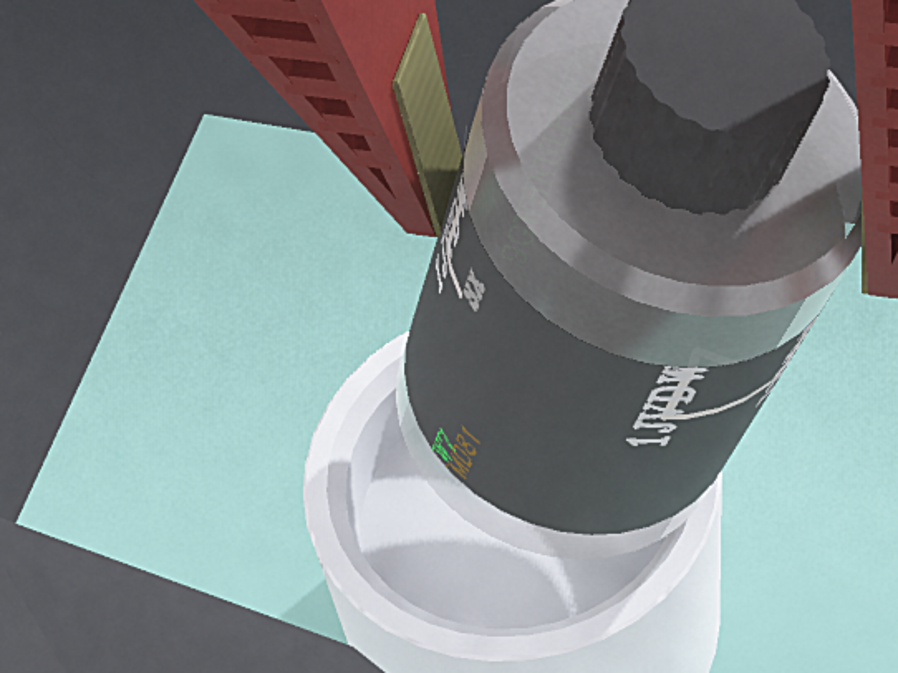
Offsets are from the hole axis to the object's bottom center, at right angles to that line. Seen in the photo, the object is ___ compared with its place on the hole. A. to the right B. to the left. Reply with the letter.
A

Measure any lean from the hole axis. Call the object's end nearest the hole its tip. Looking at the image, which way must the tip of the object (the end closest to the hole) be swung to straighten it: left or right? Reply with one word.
right

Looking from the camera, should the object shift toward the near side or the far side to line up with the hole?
Near side

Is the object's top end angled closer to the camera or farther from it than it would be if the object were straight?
It's angled closer to the camera.

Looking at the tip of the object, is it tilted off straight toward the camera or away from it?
Away
